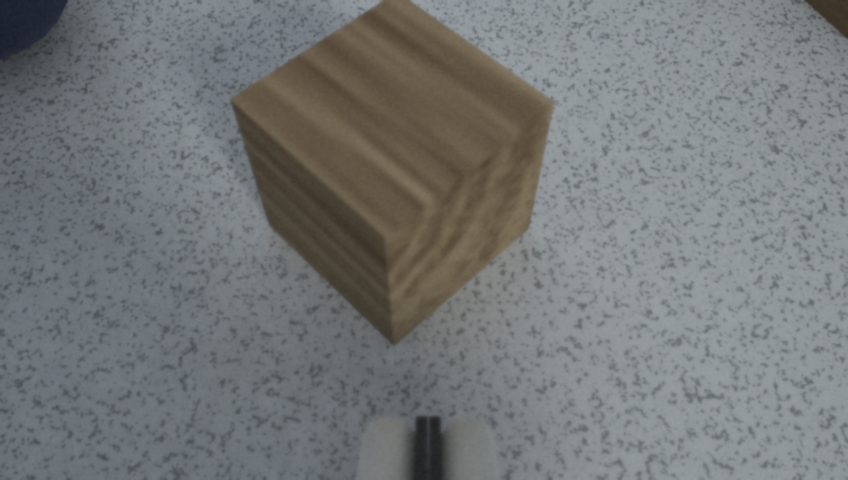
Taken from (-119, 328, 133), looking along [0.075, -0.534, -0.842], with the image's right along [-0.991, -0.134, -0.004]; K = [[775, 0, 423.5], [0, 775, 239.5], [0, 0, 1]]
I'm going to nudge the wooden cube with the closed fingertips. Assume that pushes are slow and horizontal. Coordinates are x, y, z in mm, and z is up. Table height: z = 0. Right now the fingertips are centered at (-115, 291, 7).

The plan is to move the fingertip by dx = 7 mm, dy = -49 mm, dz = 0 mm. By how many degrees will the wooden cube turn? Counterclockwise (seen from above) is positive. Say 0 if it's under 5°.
0

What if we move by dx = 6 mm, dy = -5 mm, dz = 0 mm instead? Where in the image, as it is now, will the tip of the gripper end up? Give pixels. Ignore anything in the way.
(396, 430)

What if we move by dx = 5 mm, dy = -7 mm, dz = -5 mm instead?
(406, 427)

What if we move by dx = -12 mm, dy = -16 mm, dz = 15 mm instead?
(518, 346)

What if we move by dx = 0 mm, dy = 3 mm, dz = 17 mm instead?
(425, 447)

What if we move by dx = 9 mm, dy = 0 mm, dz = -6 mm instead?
(375, 467)
